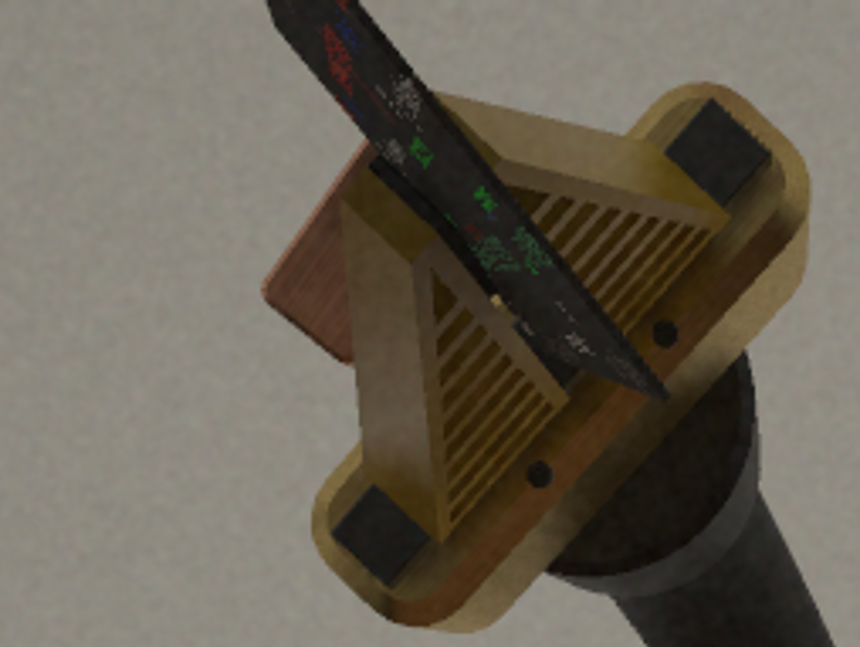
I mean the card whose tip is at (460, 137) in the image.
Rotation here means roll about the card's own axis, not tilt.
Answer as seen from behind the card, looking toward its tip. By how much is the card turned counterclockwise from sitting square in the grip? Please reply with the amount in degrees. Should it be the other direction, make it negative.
+6
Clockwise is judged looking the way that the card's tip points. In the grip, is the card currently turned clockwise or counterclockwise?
Counterclockwise
